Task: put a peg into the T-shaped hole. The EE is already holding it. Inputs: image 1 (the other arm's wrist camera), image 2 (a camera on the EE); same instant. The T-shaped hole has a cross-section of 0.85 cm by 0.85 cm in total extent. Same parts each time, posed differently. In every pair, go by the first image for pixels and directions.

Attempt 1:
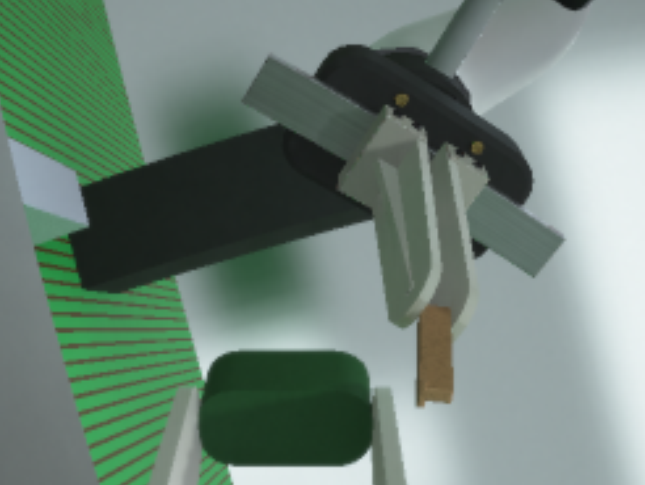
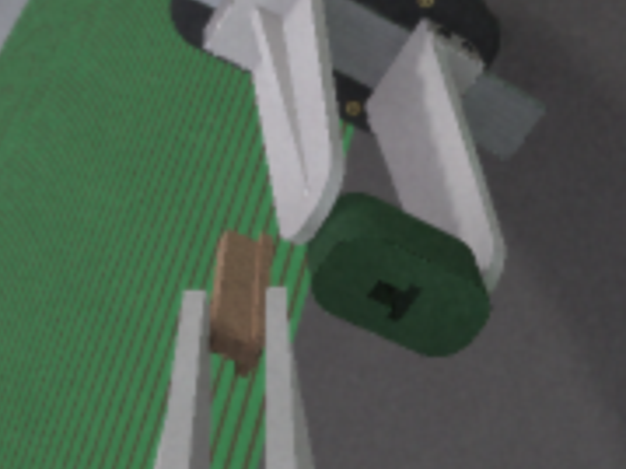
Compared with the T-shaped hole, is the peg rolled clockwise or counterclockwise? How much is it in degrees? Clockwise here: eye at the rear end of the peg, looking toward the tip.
counterclockwise, 3°
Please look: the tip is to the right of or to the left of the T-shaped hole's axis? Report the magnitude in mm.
right, 29.9 mm
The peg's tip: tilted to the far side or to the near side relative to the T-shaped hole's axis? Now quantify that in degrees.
far side, 3°
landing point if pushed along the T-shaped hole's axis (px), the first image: (435, 399)

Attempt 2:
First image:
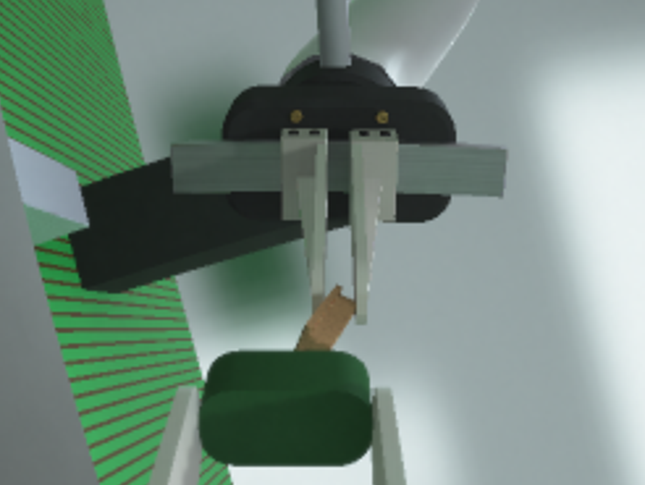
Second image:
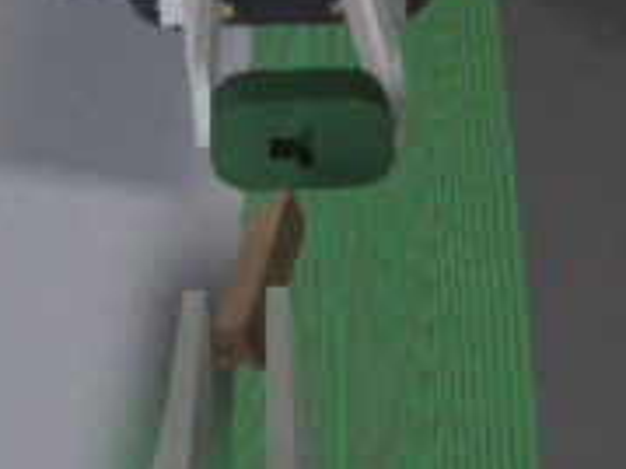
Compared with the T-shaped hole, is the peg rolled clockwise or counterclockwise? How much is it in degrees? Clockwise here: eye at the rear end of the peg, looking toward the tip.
counterclockwise, 21°
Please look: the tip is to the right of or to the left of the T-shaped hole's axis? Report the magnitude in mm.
right, 3.2 mm
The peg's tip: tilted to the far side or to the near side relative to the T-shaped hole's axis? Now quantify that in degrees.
near side, 9°
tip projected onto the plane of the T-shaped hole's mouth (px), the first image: (312, 394)

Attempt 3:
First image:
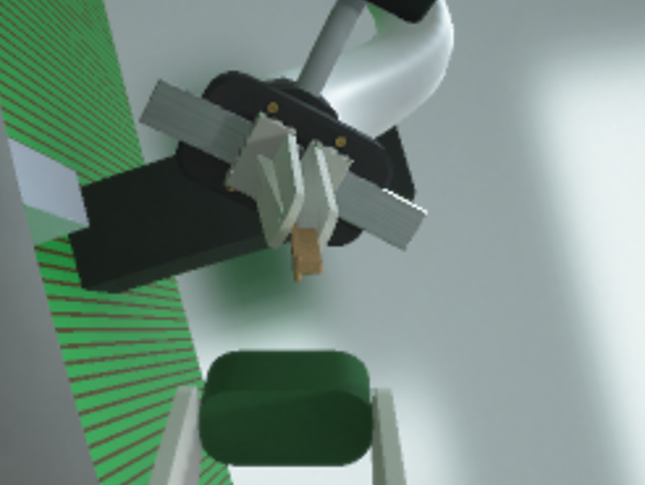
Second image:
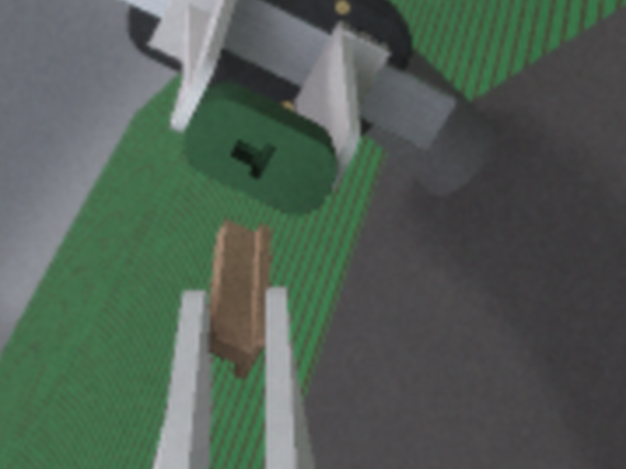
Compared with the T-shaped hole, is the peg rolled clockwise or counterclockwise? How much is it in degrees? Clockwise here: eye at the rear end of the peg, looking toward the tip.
0°
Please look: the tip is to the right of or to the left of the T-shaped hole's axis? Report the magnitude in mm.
right, 1.4 mm
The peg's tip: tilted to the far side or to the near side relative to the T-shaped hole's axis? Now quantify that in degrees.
near side, 7°
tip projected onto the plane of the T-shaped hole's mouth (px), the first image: (304, 378)
